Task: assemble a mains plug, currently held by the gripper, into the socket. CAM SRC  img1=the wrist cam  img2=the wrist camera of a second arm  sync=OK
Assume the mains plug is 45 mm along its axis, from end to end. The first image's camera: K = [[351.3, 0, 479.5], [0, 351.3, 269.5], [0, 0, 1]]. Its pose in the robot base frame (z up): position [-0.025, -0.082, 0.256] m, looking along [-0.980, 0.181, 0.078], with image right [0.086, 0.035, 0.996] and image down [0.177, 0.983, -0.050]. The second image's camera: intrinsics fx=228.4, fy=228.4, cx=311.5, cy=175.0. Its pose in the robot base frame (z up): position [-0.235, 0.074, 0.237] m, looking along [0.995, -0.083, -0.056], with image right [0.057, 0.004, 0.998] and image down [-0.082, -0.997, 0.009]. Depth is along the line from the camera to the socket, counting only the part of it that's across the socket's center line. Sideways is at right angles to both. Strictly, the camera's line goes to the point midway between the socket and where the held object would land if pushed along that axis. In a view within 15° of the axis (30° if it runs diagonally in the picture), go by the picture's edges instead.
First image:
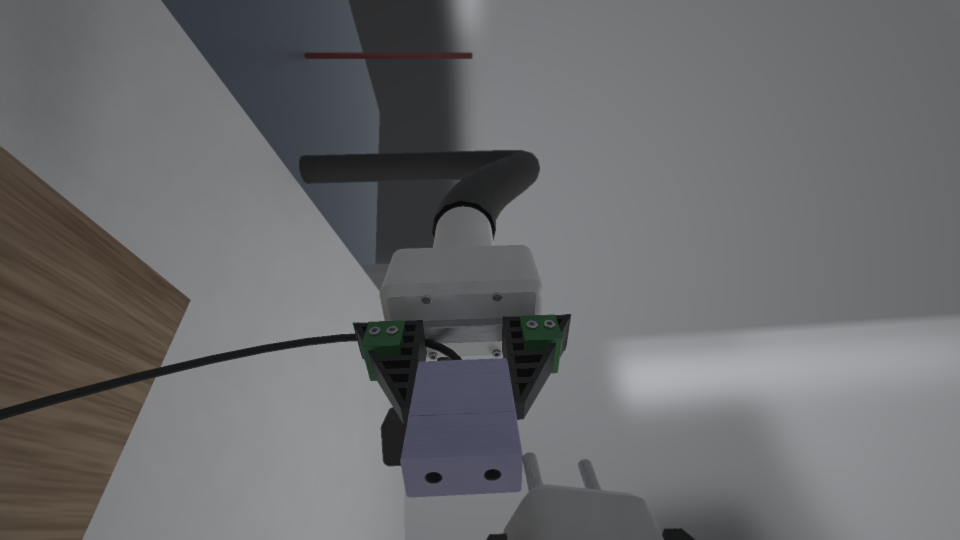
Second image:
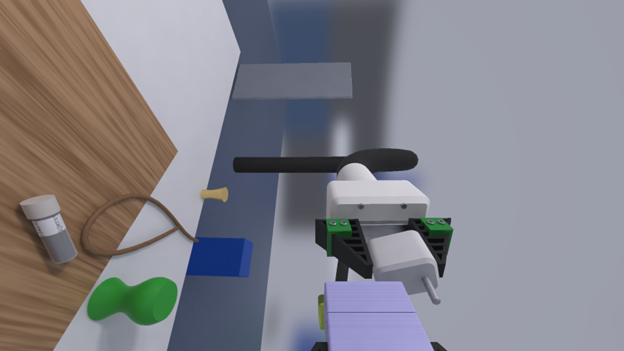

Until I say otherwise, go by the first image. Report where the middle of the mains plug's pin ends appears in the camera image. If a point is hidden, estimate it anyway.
(556, 459)
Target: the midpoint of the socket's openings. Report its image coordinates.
(463, 476)
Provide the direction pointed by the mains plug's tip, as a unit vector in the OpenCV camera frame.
[-0.08, -0.47, 0.88]
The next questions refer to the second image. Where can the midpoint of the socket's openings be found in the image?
(362, 296)
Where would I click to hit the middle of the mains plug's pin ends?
(418, 305)
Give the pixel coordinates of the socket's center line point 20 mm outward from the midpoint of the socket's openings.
(355, 267)
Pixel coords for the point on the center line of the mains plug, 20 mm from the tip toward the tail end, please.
(405, 275)
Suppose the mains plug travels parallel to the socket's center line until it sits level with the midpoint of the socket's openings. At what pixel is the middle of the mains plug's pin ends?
(418, 307)
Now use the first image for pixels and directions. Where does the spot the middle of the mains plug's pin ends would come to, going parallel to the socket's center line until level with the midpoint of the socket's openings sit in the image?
(556, 456)
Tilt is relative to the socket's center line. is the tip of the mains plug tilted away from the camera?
no
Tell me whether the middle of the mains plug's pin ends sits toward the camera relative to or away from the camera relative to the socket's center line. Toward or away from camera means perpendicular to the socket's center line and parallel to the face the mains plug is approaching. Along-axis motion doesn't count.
Toward
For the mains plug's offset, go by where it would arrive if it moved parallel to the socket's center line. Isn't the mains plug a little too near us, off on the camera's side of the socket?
Yes
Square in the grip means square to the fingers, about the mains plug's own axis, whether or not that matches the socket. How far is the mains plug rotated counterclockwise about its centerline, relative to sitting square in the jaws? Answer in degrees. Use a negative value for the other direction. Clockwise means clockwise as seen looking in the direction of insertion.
-19
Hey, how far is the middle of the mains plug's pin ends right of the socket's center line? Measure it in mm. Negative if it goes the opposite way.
30
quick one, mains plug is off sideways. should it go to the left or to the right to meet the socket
to the left
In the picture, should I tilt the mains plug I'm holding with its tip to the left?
No
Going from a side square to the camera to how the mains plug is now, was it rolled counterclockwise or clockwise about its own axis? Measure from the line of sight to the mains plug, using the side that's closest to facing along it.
Clockwise
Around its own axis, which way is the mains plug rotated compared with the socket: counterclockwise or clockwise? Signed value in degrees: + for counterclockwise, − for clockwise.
-18
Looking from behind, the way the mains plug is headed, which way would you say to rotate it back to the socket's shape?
Counterclockwise.
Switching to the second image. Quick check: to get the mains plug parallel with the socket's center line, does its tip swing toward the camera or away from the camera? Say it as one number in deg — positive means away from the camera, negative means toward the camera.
-1
